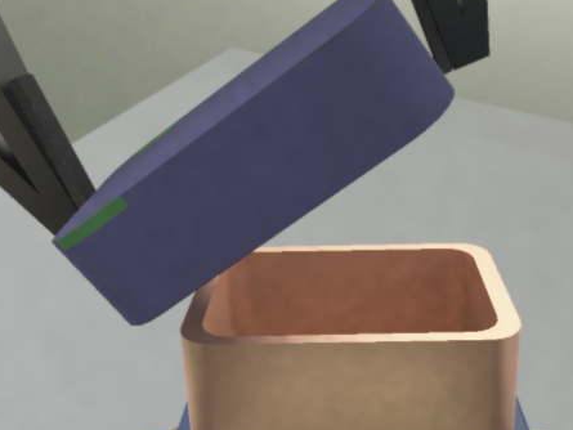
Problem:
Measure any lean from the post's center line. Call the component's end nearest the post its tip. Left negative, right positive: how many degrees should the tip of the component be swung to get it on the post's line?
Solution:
-35°
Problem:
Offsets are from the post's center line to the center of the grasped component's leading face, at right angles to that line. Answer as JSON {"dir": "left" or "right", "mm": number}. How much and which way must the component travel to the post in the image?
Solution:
{"dir": "right", "mm": 7.7}
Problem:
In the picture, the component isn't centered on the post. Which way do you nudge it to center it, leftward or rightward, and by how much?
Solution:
Rightward, 7.7 mm
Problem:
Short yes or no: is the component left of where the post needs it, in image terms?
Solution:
Yes
